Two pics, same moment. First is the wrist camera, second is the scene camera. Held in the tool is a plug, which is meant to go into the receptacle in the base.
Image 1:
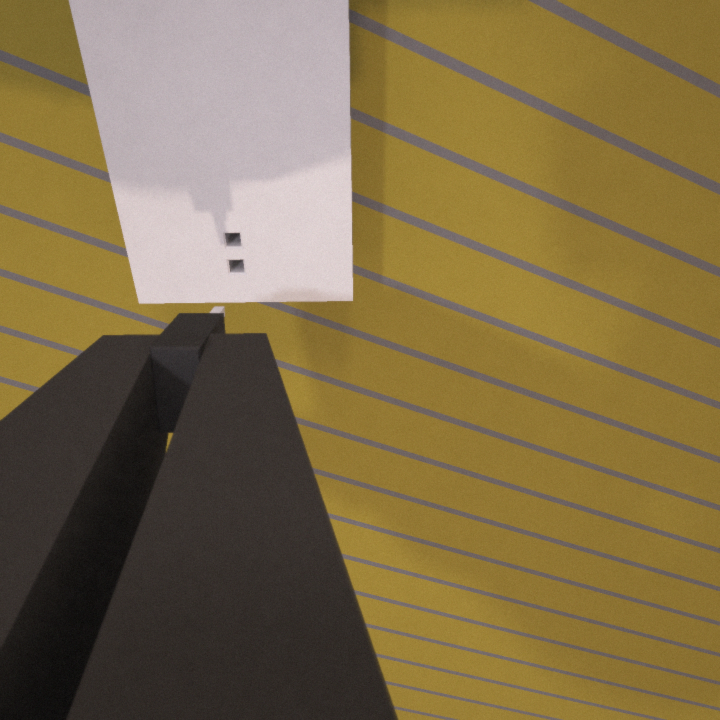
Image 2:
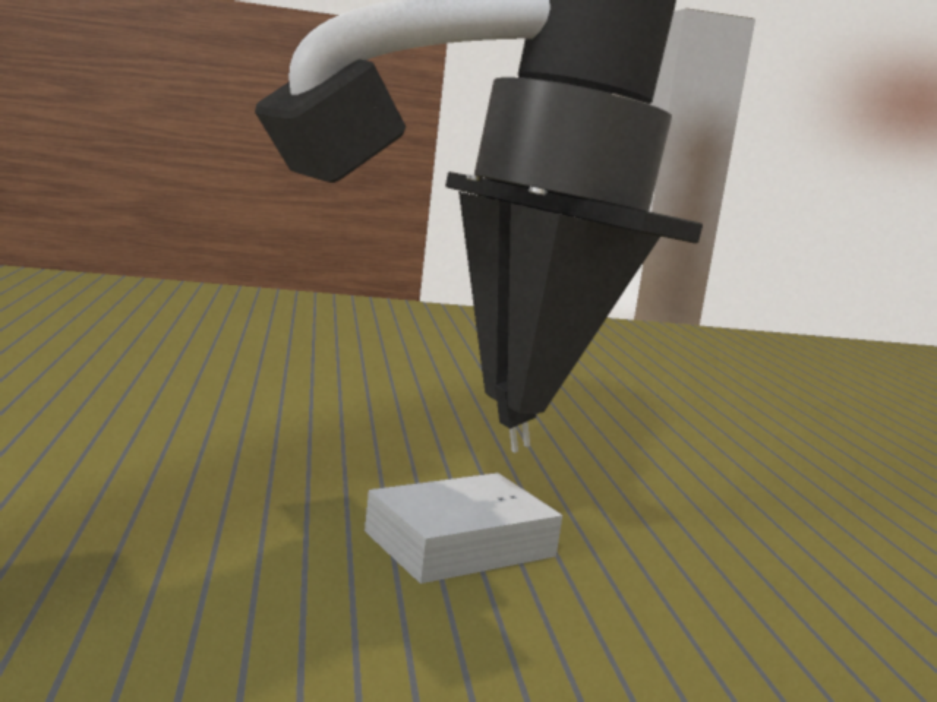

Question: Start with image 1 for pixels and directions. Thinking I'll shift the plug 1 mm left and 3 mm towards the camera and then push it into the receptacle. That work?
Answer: Not yet. Swing the plug's back end 7° right and 16° away from the camera, pivoting on its tip. Then make that move, and slide it straight in.
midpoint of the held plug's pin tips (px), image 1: x=220, y=327
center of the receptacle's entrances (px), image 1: x=234, y=254
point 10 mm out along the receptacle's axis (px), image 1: x=226, y=284
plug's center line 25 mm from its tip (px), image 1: x=179, y=390
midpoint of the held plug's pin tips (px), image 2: x=521, y=448
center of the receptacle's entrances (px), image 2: x=507, y=497
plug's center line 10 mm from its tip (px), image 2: x=518, y=422
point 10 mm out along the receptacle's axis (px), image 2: x=511, y=470
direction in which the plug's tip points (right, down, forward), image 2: [0.12, 0.90, 0.41]
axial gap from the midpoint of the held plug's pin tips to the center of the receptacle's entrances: 18 mm
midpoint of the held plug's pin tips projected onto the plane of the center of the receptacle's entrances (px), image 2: x=514, y=496
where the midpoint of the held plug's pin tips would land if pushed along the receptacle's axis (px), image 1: x=235, y=268
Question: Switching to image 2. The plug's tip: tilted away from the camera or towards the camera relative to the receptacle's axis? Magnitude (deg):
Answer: away, 12°
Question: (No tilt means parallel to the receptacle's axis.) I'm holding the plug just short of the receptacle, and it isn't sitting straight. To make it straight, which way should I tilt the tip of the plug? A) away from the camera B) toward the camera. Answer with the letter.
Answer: B
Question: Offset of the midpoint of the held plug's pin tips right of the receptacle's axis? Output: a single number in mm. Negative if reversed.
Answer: 2
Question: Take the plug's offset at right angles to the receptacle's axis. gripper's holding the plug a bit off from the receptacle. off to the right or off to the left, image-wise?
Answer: to the right
